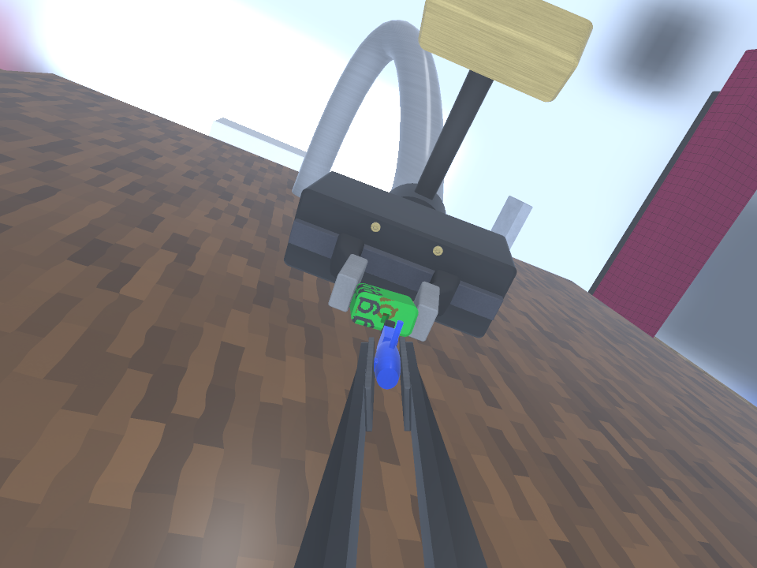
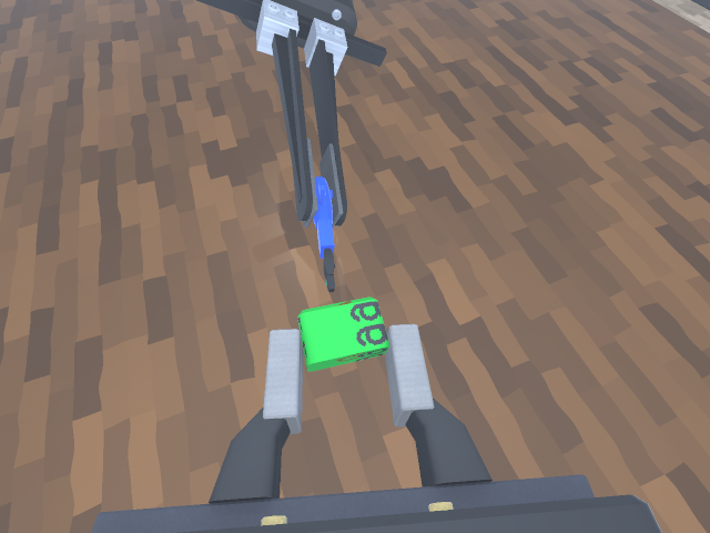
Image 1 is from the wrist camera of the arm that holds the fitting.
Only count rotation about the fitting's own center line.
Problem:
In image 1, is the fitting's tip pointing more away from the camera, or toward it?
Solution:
Away
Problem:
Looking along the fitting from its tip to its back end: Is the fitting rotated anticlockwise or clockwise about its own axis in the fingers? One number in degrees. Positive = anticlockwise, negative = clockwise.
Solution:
+19
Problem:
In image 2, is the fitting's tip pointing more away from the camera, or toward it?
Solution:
Toward
